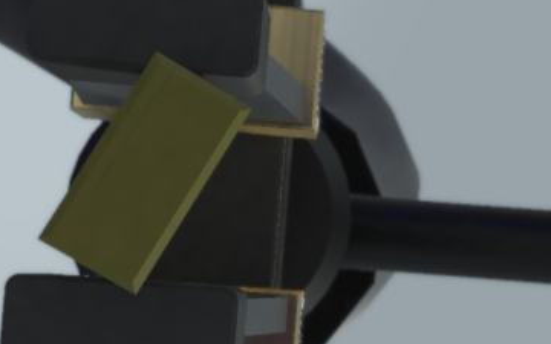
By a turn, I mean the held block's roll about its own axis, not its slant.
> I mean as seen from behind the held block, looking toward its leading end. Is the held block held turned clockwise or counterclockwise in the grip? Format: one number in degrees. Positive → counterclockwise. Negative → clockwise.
26
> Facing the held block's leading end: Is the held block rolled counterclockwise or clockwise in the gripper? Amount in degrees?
26 deg clockwise
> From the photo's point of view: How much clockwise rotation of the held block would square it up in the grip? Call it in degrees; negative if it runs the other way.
-26
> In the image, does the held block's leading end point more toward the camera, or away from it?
toward
